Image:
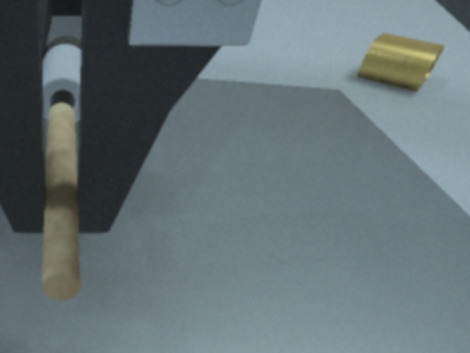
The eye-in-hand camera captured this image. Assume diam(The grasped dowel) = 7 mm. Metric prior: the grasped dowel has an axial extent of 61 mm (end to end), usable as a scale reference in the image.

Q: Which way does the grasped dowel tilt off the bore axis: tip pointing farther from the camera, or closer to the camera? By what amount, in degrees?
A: Farther, 1 degree
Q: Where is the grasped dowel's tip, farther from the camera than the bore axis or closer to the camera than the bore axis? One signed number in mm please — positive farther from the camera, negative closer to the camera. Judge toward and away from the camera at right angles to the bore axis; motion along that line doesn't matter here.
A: -1
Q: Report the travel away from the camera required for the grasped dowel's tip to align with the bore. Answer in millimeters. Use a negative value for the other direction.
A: 1
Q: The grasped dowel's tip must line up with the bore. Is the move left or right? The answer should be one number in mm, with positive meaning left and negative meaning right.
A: 0
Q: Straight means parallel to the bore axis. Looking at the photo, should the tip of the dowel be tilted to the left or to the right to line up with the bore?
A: To the right.
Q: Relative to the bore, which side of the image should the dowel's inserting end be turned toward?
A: Right
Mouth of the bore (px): [62, 102]
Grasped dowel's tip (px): [61, 115]
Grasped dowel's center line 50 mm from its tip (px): [61, 245]
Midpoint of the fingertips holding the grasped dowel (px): [61, 225]
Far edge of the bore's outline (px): [62, 114]
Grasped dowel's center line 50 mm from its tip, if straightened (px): [52, 248]
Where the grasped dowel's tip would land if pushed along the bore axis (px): [62, 97]
